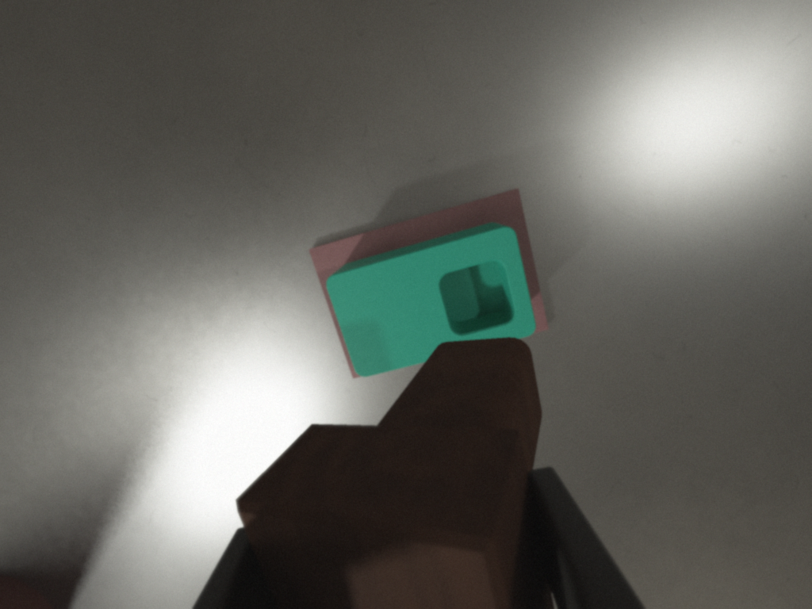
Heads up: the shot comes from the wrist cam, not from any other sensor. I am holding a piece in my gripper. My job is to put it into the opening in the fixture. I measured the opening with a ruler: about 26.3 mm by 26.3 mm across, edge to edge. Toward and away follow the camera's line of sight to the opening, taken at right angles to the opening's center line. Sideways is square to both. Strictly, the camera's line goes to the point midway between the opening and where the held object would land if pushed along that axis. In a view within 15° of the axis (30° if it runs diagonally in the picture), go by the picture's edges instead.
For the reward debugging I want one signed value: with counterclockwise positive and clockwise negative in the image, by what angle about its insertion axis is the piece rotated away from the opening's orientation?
-2°
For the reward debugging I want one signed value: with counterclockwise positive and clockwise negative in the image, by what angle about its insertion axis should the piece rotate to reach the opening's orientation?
2°
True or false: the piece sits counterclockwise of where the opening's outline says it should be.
False.
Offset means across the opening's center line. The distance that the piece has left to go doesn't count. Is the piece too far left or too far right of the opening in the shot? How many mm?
Left, 8.5 mm
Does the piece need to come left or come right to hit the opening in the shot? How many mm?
Right, 8.5 mm
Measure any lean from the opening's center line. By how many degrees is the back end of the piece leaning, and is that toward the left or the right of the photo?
21°, toward the left.
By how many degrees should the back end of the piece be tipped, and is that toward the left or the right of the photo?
21°, toward the right.
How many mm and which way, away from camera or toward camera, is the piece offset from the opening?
6.6 mm away from the camera.
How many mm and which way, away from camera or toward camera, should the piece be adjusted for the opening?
6.6 mm toward the camera.
